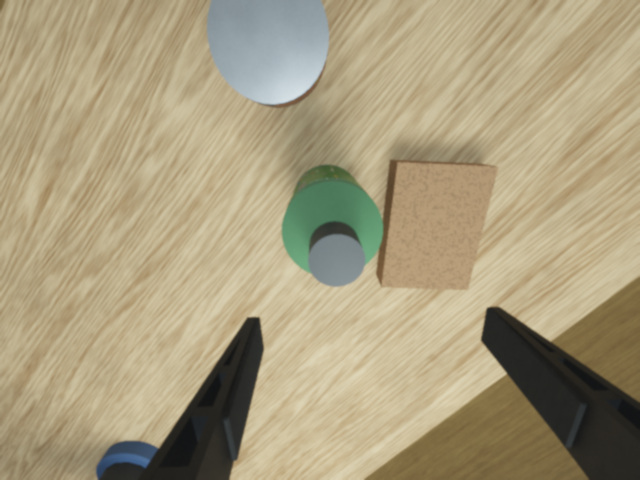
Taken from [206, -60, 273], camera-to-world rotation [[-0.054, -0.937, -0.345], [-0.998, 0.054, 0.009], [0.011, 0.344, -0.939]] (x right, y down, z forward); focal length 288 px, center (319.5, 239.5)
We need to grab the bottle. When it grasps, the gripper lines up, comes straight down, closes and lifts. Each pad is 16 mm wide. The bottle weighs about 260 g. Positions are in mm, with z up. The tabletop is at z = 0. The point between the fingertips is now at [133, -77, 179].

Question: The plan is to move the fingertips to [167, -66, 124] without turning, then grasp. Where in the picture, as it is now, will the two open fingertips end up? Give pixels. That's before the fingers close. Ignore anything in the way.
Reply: [251, 216] and [413, 209]

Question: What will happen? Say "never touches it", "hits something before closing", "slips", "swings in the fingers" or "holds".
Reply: slips
